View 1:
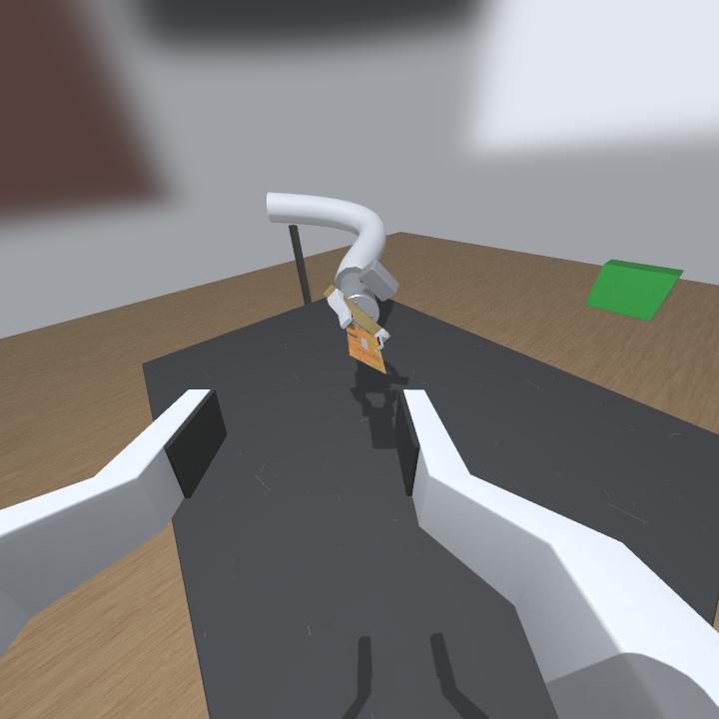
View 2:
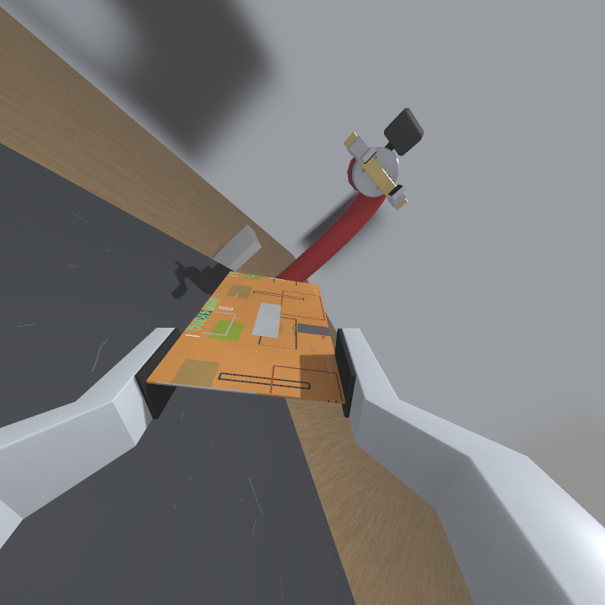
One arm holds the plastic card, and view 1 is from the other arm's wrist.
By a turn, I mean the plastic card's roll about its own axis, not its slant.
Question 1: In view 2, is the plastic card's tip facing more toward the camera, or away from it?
Away
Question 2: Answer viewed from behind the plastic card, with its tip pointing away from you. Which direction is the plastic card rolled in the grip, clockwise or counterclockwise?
Clockwise
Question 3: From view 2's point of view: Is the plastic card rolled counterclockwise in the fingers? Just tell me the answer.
No
